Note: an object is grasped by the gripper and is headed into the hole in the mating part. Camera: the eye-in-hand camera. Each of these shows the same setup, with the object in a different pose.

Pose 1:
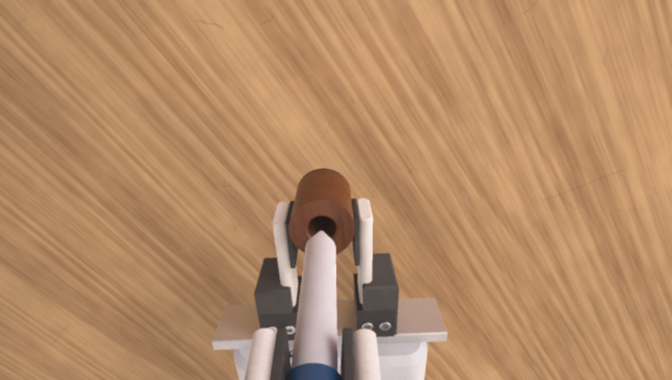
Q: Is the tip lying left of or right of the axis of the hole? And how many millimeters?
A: Left, 0.1 mm
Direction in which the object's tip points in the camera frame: [-0.01, -0.41, 0.91]

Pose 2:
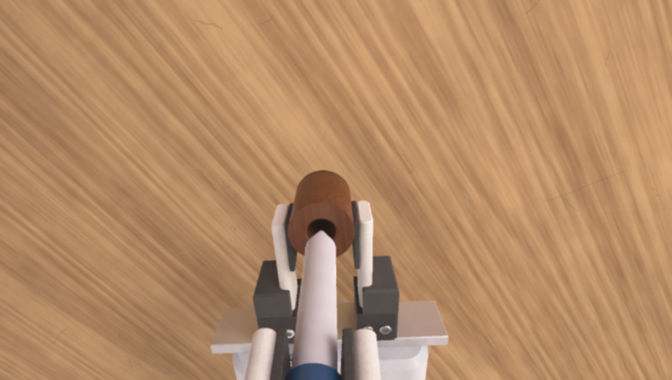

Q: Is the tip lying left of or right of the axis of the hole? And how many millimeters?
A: 0.0 mm
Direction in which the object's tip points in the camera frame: [-0.01, -0.41, 0.91]

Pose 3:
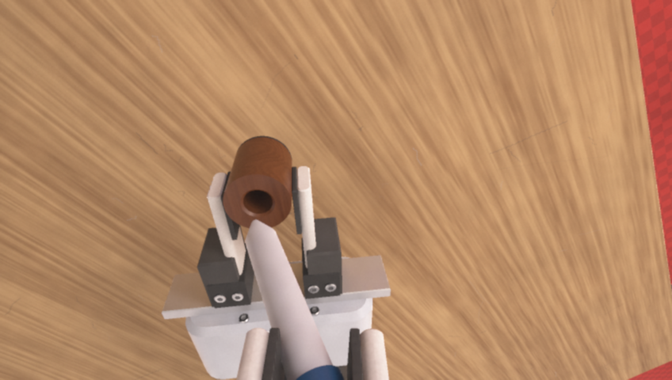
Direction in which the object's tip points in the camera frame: [-0.39, -0.51, 0.77]

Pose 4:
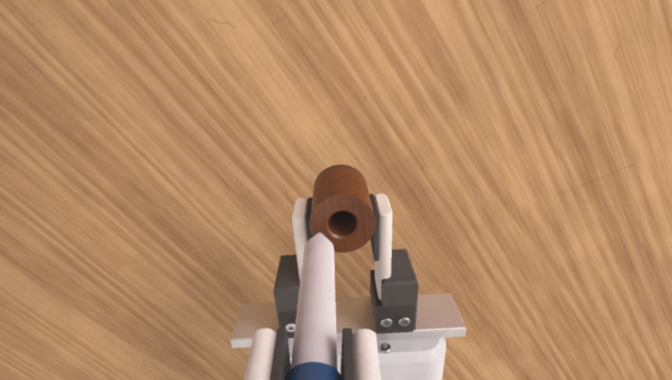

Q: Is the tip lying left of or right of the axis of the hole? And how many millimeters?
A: Left, 8.8 mm
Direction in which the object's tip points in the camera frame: [-0.02, -0.40, 0.92]

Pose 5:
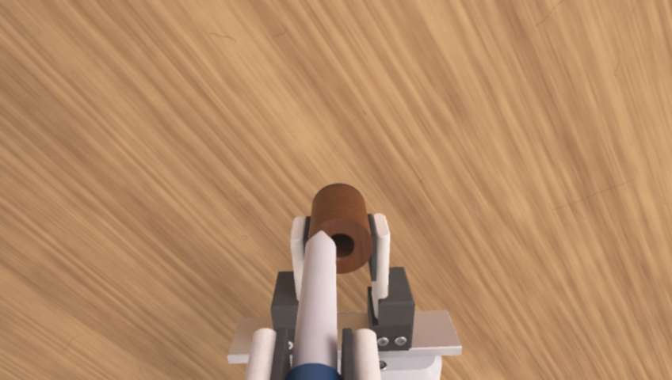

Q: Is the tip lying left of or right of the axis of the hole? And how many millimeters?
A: Left, 7.2 mm
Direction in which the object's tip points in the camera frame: [-0.01, -0.41, 0.91]

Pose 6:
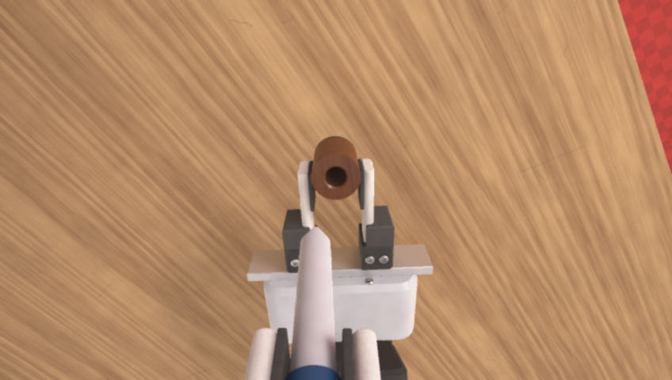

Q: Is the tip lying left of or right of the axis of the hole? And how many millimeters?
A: Left, 8.1 mm
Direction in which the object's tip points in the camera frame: [-0.04, -0.45, 0.89]

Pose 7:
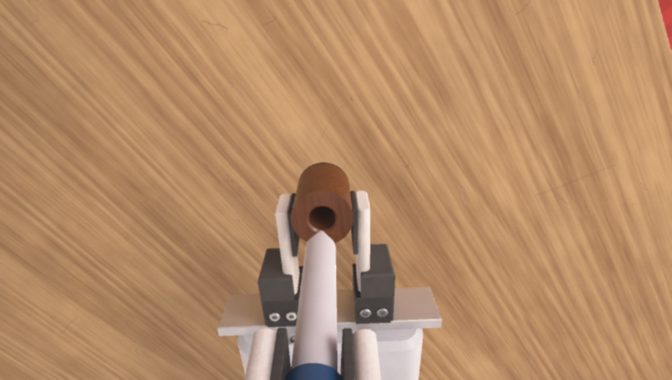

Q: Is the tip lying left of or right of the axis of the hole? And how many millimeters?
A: 0.0 mm
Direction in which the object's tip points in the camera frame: [-0.01, -0.41, 0.91]

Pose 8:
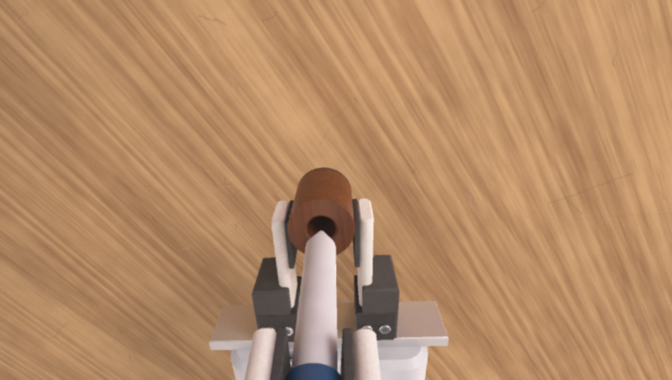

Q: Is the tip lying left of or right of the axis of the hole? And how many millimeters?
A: Right, 0.2 mm
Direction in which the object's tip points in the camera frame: [-0.01, -0.41, 0.91]
